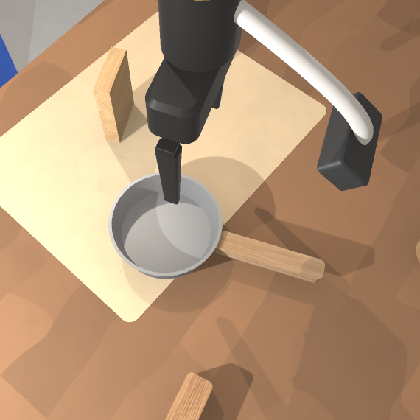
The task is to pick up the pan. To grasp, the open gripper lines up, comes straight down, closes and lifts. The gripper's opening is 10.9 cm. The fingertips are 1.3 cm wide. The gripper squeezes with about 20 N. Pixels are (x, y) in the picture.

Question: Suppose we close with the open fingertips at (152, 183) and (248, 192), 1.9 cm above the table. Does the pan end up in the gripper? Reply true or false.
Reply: false
